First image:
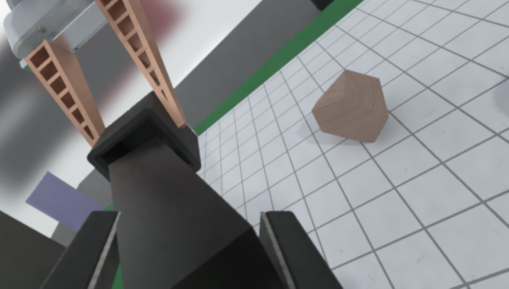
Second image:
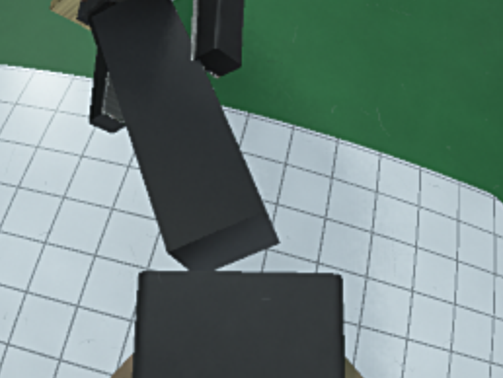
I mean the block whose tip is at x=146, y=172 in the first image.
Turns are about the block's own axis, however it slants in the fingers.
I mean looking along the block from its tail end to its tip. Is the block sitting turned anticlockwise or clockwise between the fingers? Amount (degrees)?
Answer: Anticlockwise, 29°
